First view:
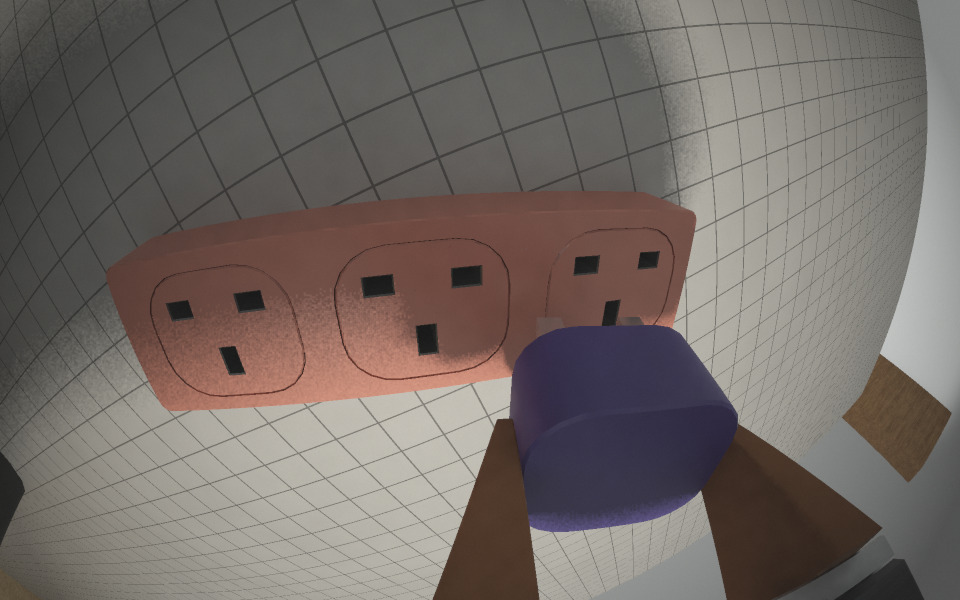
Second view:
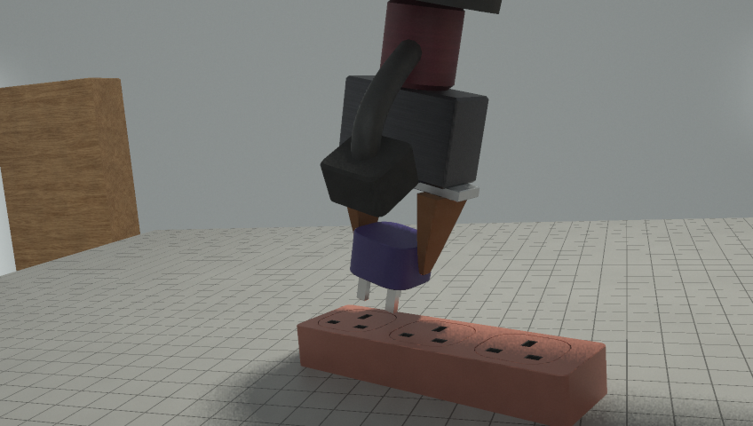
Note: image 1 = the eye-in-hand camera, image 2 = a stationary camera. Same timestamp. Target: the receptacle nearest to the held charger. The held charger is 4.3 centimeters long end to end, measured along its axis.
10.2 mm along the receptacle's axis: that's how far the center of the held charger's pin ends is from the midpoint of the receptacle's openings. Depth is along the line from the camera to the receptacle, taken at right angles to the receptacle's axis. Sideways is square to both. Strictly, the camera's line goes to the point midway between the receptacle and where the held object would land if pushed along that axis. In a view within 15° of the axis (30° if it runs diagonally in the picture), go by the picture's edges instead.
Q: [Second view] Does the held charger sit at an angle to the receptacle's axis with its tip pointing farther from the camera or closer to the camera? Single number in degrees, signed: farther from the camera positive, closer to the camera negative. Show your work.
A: If it were straight, the held charger would be seen about 75° from end-on
It's seen about 66° from end-on
Its tail end leans 75 - 66 = 9° closer to the camera, so its tip points farther from the camera
=> 9
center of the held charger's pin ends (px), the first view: (583, 352)
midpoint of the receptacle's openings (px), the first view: (614, 292)
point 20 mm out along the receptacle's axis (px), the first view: (654, 325)
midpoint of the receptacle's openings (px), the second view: (357, 320)
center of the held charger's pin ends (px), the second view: (386, 301)
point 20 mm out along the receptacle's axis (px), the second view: (354, 288)
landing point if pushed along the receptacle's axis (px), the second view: (387, 317)
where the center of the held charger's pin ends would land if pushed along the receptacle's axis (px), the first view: (567, 333)
